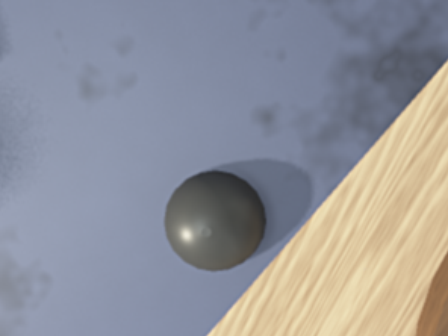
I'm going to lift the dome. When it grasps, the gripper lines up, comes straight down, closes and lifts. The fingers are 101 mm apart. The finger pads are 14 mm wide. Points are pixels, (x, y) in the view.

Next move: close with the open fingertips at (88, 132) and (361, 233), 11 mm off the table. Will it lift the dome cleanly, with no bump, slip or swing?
No
